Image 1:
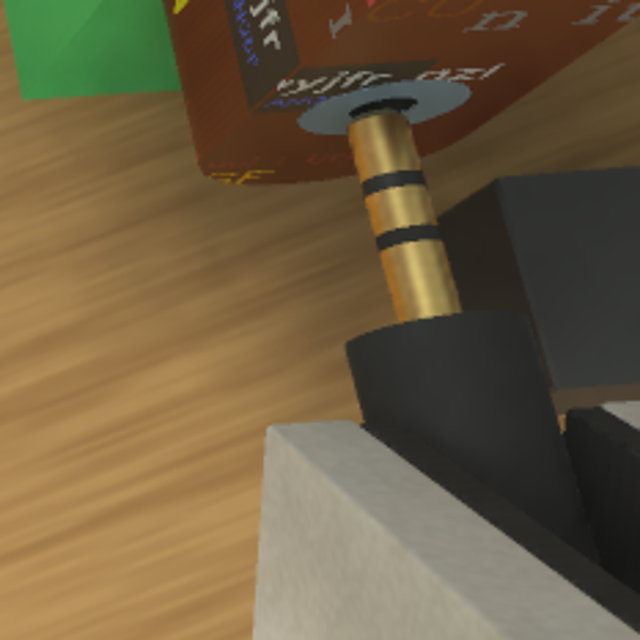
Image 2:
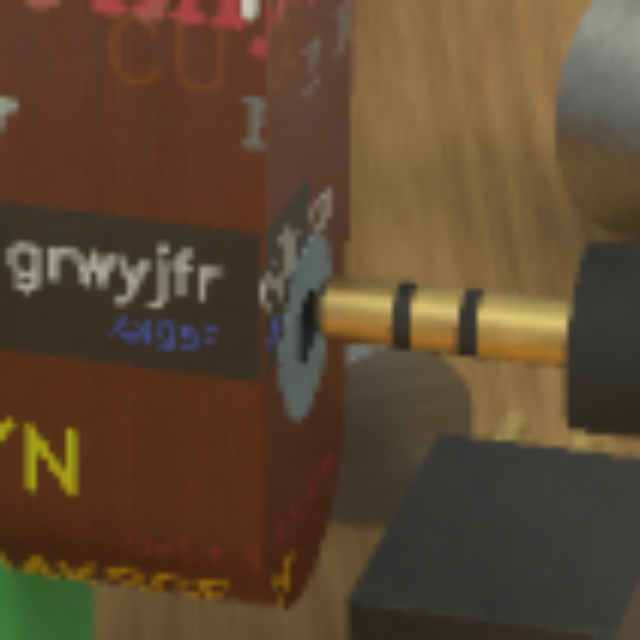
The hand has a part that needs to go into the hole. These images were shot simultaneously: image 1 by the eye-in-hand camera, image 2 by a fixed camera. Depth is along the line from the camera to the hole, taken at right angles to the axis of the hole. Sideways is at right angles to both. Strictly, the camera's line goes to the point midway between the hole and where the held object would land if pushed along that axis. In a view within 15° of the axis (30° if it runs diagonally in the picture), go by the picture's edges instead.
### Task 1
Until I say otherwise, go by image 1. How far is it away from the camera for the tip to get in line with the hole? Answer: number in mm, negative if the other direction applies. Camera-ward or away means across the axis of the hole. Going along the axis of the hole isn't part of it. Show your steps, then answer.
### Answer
Image 1: tip at (374, 115), hole at (383, 107)
Image 2: tip at (320, 305), hole at (306, 326)
Let g be the gap along the axis, d the offset away from image 1's camera, and s the offset to the right in image 1
s ≈ -0.6 mm
In image 1 it looks 0.4 mm out along the axis: 0.96 g + 0.28 d = 0.4
In image 2 it looks -1.2 mm across the axis (down is positive): 0.63 d - 0.78 s = -1.2
Solving: g = 1.2 mm, d = -2.6 mm
Final answer: 2.6
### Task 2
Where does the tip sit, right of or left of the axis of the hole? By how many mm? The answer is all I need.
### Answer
Left, 0.6 mm
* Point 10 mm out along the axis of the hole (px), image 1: (421, 258)
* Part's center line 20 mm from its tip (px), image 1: (462, 431)
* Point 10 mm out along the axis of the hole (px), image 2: (490, 350)
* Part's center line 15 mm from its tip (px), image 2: (601, 338)
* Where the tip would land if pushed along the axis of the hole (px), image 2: (298, 303)
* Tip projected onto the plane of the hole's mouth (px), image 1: (369, 98)
